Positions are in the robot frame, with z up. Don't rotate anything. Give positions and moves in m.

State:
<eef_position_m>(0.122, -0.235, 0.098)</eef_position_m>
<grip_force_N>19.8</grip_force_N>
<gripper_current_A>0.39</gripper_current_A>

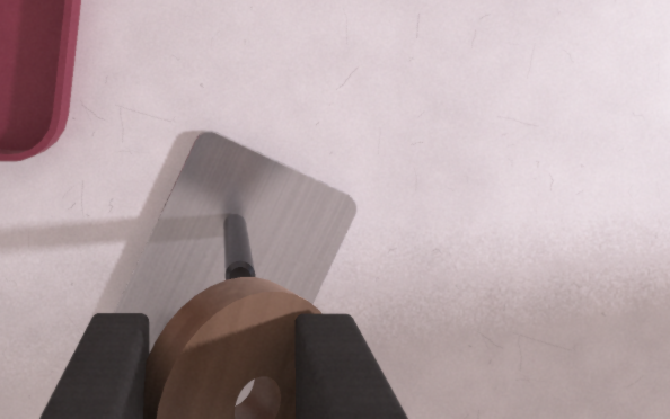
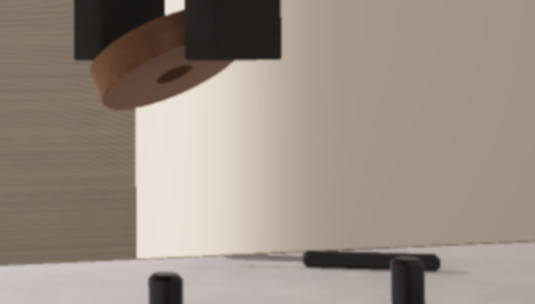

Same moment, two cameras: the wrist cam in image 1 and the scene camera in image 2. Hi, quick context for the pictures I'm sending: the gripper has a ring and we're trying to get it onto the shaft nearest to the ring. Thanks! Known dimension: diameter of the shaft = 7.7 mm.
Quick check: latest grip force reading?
19.8 N
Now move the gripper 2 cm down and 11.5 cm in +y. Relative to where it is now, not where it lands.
(0.000, 0.115, -0.020)
